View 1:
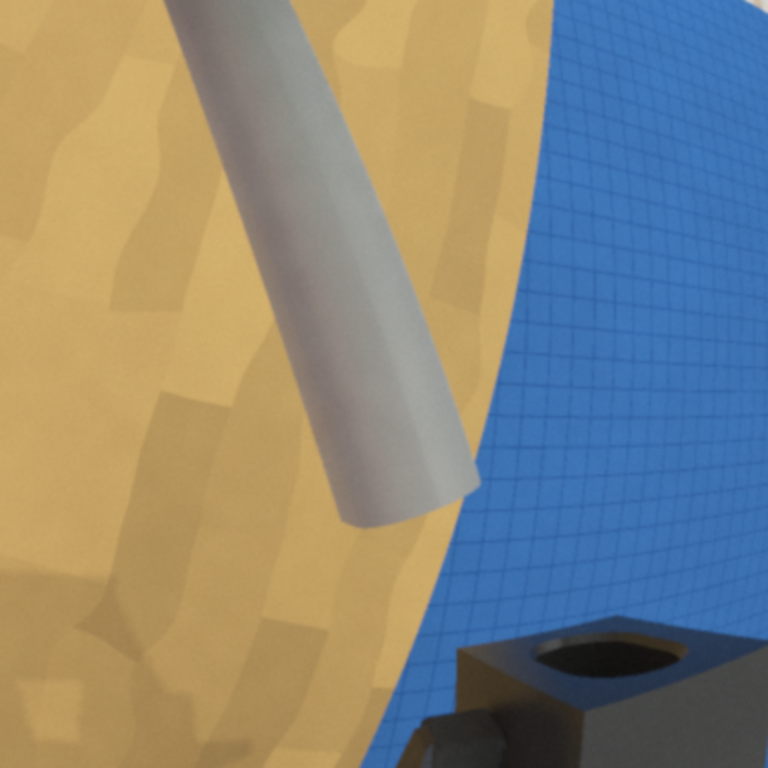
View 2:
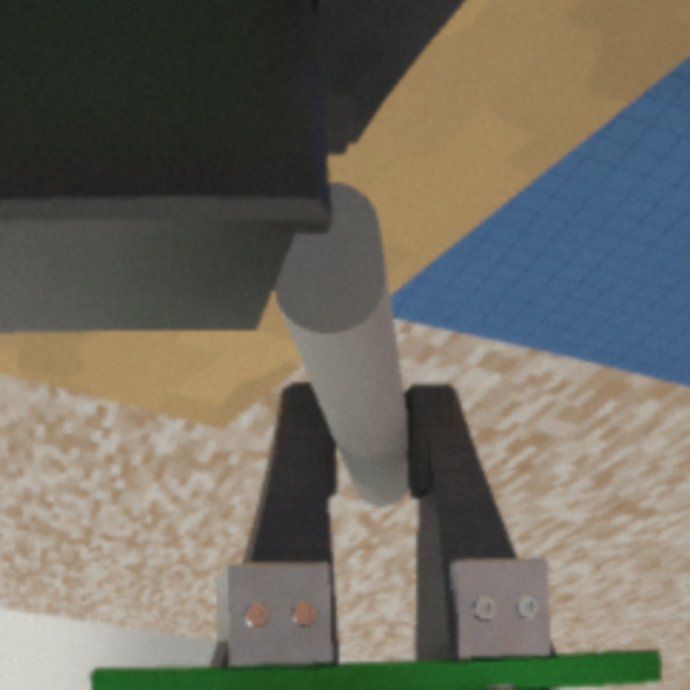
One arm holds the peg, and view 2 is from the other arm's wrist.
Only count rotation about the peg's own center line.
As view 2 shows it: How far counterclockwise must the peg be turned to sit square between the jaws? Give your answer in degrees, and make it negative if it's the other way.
0.5

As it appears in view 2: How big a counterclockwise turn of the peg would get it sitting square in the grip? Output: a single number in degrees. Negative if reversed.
0.5
